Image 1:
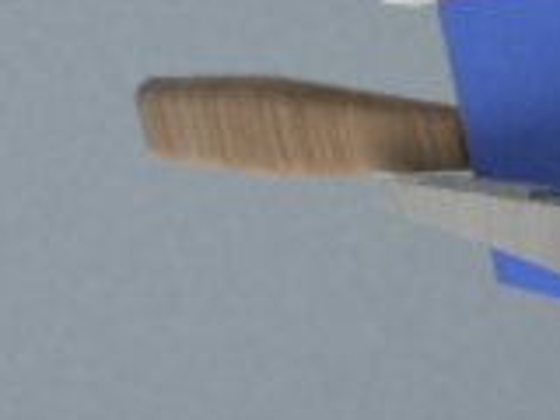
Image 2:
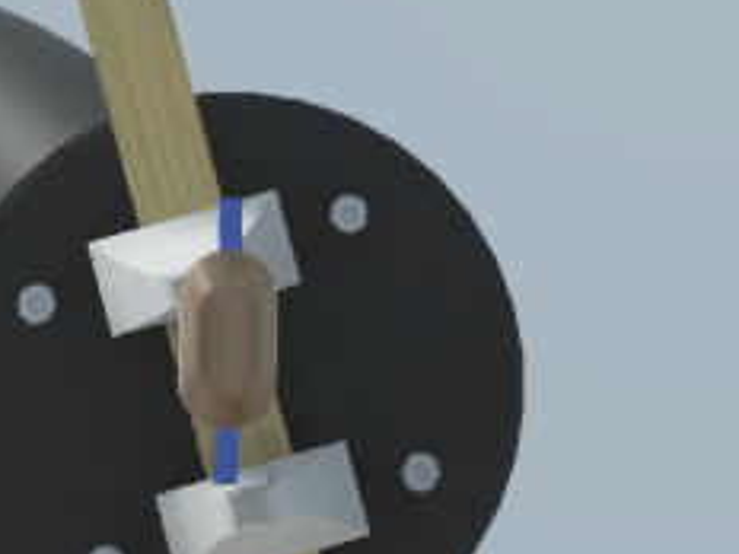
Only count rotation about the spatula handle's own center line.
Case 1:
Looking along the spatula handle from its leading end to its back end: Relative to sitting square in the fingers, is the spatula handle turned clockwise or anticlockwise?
clockwise
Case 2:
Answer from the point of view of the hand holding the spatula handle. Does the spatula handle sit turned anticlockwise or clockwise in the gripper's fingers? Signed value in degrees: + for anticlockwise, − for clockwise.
16.2
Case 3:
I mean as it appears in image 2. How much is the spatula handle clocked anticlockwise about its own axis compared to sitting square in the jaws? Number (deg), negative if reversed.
-16.2
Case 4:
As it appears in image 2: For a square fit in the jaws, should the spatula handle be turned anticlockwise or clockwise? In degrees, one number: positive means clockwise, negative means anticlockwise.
-16.2
